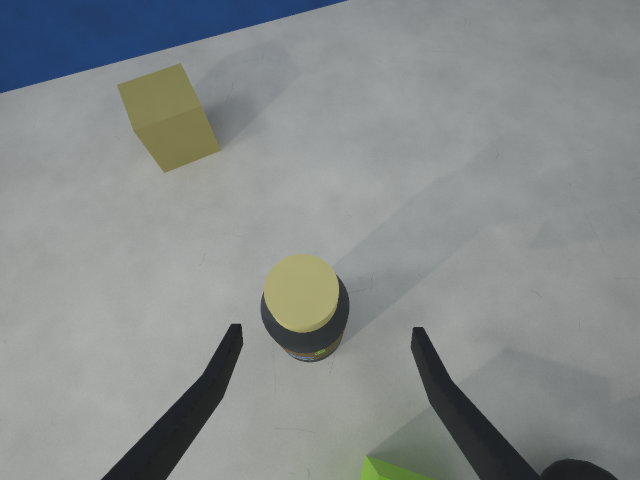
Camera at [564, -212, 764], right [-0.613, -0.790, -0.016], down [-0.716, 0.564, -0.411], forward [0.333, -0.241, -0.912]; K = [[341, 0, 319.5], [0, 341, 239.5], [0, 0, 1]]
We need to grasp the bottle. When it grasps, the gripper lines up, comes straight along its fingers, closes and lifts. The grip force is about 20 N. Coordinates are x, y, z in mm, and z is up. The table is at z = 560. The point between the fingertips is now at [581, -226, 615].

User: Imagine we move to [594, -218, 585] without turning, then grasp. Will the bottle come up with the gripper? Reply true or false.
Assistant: true
